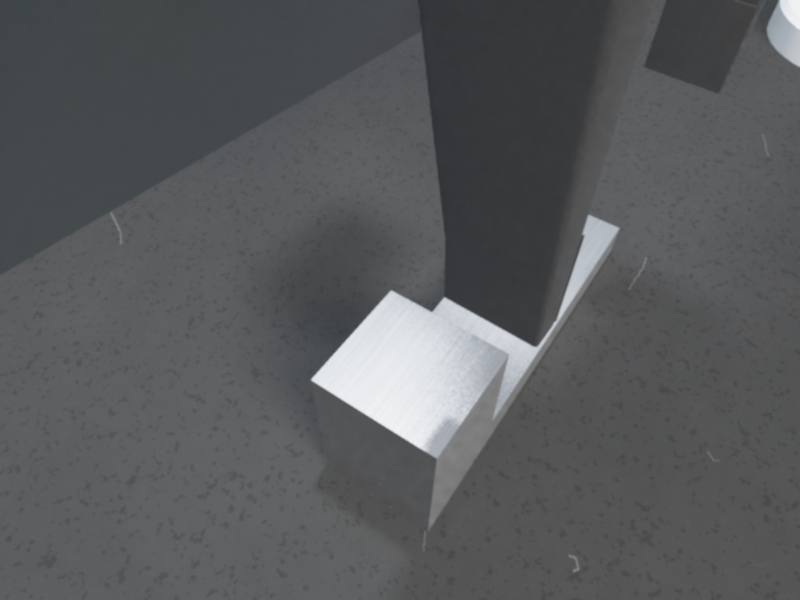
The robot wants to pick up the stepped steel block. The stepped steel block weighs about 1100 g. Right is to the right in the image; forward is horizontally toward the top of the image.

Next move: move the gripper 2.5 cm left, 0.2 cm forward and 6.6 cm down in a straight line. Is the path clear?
No.
